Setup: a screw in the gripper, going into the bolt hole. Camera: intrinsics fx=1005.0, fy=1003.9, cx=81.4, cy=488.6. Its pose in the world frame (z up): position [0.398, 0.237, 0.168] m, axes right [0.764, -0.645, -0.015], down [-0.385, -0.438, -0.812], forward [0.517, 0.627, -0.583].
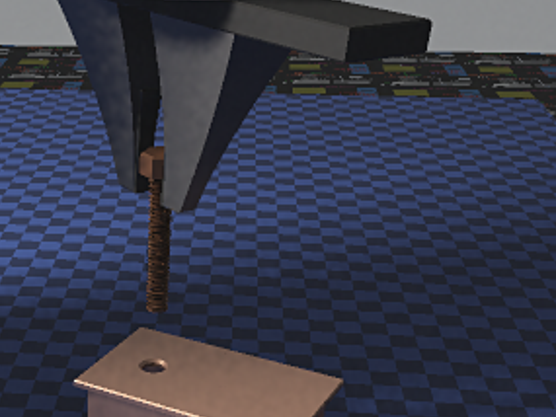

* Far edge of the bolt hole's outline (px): (153, 360)

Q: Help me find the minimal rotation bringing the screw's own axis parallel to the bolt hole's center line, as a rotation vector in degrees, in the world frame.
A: [0, 0, 0]
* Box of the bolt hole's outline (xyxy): [141, 360, 164, 371]
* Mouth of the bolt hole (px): (153, 365)

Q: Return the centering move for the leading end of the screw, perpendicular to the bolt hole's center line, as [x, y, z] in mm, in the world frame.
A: [-0.8, 0.0, 0.0]
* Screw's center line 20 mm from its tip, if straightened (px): (159, 238)

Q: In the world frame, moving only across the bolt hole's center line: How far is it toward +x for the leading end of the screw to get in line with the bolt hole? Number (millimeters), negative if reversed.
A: -1
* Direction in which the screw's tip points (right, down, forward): [0.01, 0.81, 0.58]
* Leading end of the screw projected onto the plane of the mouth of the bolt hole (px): (155, 364)
